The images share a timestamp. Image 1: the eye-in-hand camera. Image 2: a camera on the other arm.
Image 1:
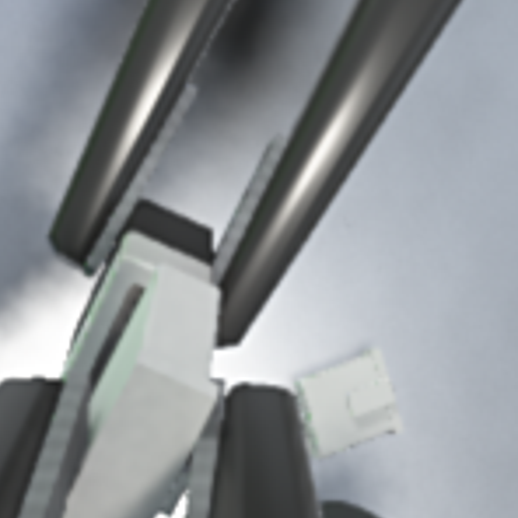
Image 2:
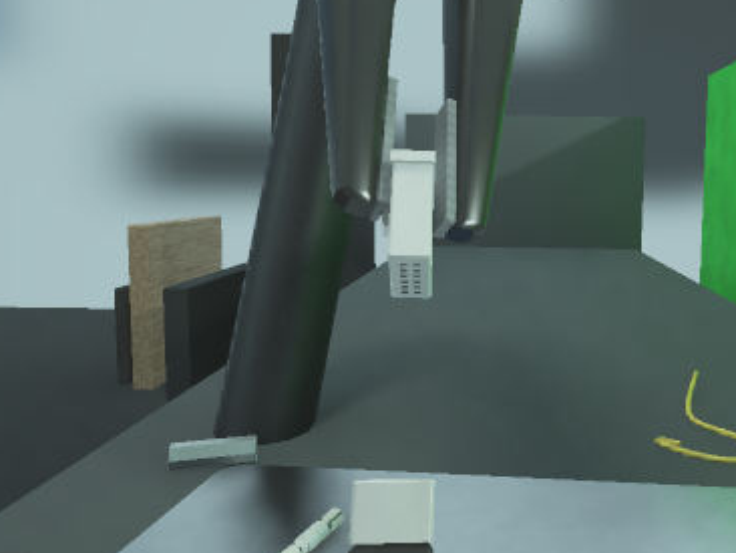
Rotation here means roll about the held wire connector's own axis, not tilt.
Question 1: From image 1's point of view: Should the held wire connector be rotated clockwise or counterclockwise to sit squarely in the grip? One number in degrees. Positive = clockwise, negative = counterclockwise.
-24
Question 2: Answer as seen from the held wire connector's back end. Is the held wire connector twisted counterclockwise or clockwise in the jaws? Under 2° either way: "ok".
Clockwise
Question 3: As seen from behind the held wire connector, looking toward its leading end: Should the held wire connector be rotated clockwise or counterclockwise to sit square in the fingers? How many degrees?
Counterclockwise, 24°
